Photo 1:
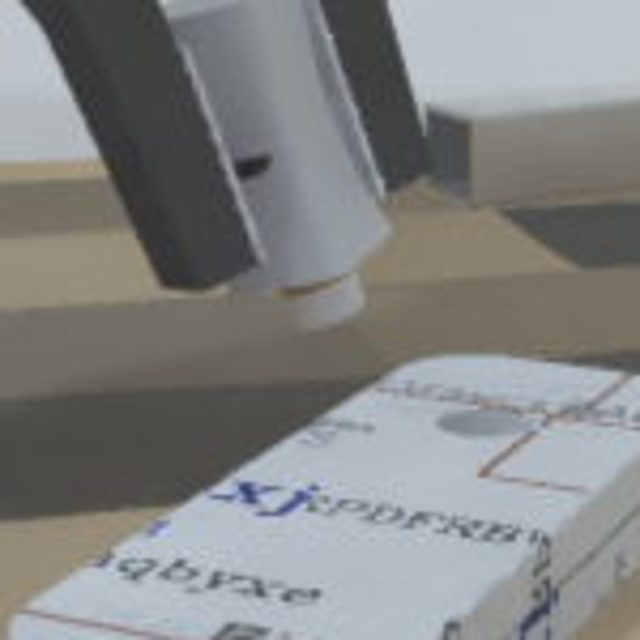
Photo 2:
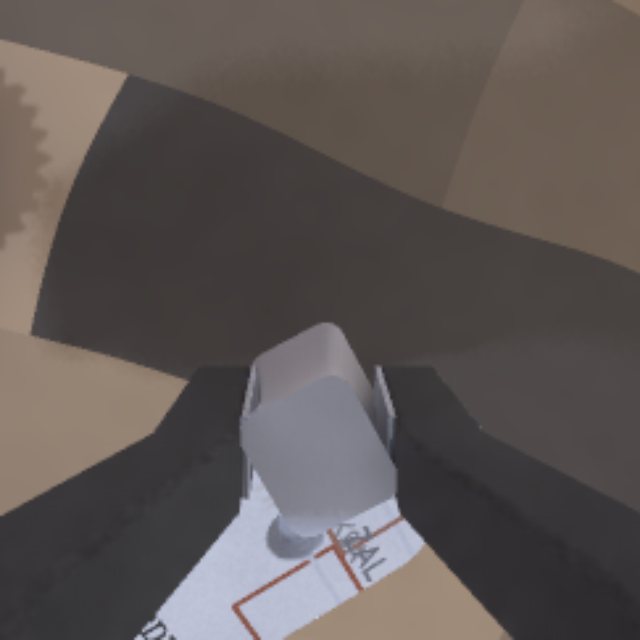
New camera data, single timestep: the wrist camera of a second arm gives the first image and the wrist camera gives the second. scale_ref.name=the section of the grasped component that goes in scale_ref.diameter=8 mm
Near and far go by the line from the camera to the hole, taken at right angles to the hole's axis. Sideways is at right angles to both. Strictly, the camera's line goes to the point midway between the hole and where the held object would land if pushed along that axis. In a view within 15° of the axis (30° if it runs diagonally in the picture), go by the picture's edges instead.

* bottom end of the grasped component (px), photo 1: (329, 313)
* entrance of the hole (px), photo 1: (484, 421)
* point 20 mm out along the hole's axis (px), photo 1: (486, 218)
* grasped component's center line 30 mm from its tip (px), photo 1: (232, 48)
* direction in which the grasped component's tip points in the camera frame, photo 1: [0.31, 0.91, 0.27]
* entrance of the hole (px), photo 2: (295, 534)
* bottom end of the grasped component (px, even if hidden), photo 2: (315, 378)
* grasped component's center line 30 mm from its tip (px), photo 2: (318, 443)
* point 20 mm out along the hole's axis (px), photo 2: (336, 608)
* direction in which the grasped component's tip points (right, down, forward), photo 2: [0.00, -0.25, 0.97]
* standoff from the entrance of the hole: 4 mm
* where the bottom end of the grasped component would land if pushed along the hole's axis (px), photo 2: (306, 366)
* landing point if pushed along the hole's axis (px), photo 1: (329, 353)

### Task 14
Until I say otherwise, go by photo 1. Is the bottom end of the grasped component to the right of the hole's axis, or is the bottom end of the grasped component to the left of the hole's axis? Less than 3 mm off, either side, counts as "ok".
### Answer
left

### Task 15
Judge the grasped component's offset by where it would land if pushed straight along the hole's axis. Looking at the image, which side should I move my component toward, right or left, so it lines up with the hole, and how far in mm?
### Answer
Right, 16 mm

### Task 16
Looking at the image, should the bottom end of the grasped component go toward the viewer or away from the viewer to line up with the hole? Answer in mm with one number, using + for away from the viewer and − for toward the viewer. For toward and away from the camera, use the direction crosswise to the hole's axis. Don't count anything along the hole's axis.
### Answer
-23

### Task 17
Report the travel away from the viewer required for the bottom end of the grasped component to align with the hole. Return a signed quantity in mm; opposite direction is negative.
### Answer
-23

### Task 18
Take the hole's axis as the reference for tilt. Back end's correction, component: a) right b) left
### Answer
a

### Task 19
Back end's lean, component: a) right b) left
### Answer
b

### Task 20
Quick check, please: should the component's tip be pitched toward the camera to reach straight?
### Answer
Yes

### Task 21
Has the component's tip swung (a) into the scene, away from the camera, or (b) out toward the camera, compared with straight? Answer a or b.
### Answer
a

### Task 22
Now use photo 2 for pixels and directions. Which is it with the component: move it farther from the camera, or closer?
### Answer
Move it farther from the camera, 23 mm.

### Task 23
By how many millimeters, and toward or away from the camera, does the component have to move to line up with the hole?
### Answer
23 mm away from the camera.

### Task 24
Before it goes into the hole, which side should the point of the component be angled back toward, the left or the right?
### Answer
It should be angled back toward the left.

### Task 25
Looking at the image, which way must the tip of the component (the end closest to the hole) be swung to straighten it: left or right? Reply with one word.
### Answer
left
